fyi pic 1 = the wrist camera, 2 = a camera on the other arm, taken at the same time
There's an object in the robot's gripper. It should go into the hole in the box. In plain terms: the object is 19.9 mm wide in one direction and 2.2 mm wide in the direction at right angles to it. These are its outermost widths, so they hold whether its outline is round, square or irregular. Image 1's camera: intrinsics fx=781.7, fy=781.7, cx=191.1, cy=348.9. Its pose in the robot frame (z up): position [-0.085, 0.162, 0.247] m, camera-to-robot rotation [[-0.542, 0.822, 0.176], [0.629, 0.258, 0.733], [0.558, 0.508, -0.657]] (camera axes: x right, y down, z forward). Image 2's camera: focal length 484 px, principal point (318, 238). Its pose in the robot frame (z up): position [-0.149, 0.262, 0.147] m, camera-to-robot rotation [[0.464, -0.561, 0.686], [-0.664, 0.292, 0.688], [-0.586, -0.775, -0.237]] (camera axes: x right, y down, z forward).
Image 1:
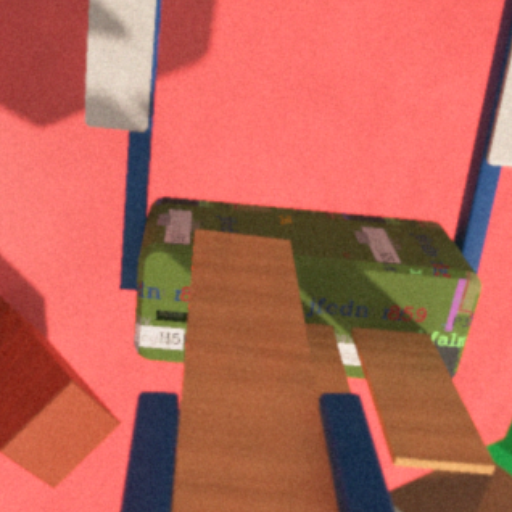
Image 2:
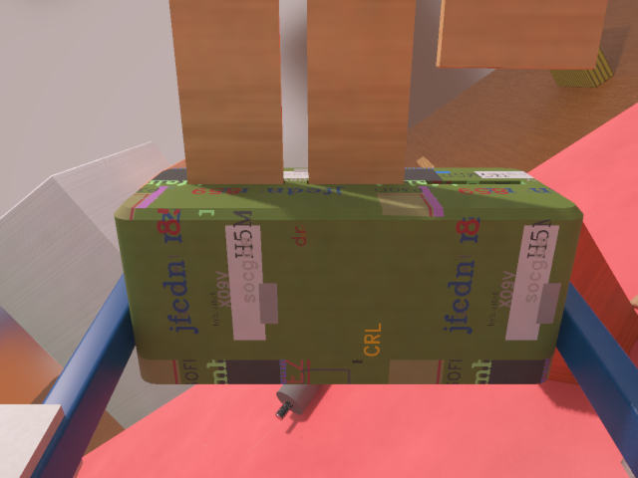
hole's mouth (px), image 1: (196, 318)
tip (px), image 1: (242, 239)
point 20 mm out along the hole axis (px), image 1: (194, 357)
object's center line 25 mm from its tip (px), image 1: (244, 294)
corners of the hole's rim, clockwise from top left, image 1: (156, 309), (236, 317), (235, 327), (155, 320)
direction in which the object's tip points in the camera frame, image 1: [0.04, -0.52, 0.85]
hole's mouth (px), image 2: (474, 182)
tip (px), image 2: (513, 68)
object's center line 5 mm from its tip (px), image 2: (519, 27)
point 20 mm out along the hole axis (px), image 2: (487, 82)
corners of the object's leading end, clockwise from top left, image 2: (435, 67), (586, 69), (594, 69), (439, 68)
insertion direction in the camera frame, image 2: [0.00, 0.93, 0.37]
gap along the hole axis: 24.0 mm
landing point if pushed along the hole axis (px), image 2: (489, 238)
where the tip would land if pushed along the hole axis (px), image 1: (238, 201)

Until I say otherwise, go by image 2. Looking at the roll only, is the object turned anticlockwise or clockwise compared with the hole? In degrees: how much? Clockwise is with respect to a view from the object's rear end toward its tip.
2° clockwise

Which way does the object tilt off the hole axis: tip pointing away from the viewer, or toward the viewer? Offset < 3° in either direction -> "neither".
neither

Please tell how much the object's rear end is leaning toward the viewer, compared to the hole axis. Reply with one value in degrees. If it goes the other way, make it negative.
-2

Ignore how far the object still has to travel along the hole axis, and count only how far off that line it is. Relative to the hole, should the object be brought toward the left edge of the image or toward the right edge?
It should be brought toward the left edge.

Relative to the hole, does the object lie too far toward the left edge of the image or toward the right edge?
It lies too far toward the right edge.

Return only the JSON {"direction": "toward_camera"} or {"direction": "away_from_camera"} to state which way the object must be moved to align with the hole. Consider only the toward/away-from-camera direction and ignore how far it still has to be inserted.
{"direction": "away_from_camera"}

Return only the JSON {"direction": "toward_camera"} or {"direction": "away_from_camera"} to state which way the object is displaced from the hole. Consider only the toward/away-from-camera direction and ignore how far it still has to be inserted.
{"direction": "toward_camera"}

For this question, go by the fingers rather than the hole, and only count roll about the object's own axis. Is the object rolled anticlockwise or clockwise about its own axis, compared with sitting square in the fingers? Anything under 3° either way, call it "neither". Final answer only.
clockwise

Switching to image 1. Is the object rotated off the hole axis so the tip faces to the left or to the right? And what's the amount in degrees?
1° right
